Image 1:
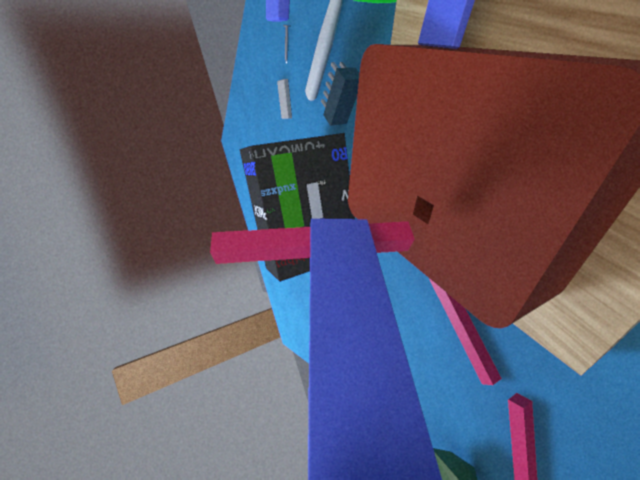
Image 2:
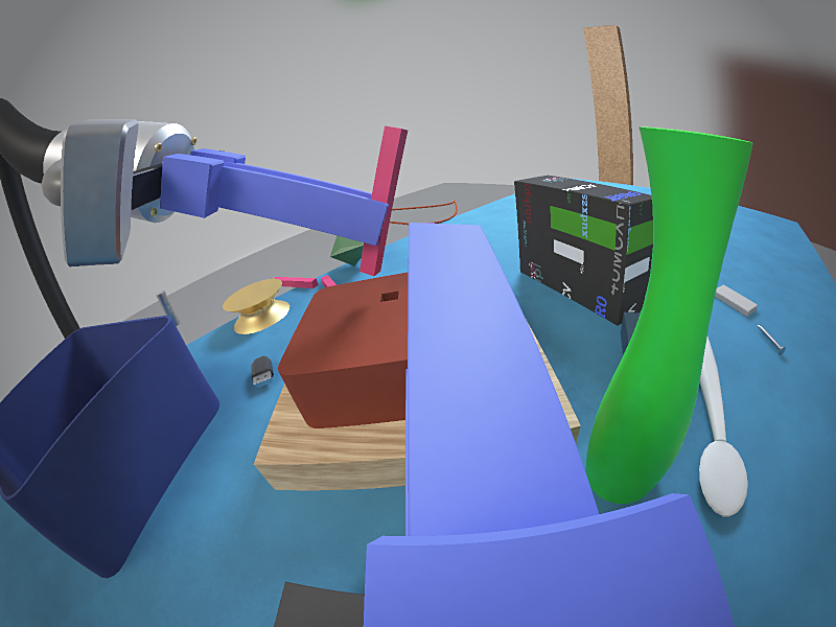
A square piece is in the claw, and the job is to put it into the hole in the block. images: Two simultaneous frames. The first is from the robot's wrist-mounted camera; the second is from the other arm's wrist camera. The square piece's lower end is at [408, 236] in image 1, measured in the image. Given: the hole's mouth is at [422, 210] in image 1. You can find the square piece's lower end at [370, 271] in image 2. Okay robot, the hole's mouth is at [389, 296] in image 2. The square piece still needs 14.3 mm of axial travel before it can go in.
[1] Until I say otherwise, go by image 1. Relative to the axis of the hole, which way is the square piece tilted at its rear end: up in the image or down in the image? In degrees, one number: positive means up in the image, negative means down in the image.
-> 14

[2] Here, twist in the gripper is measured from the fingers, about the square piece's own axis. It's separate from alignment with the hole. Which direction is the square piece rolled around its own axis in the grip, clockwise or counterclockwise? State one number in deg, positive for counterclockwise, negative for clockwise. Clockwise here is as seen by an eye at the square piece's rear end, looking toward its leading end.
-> -21

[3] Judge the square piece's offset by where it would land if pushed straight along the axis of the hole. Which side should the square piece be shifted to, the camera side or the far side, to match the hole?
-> The far side, 2.7 mm.

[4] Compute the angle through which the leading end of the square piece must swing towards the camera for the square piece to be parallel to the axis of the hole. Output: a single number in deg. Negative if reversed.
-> -17

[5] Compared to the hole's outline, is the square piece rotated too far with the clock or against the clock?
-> with

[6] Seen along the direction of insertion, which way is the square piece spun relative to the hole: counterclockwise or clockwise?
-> It's spun clockwise.
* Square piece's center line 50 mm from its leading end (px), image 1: [282, 244]
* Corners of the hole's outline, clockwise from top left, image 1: [417, 195], [434, 205], [428, 224], [412, 214]
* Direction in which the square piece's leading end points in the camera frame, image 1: [0.99, -0.06, 0.11]
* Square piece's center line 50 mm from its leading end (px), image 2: [386, 178]
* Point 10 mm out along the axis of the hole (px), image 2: [385, 279]
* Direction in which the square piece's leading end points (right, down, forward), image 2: [-0.20, 0.86, 0.48]
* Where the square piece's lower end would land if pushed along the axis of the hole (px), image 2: [376, 295]
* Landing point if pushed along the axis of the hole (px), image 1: [433, 227]
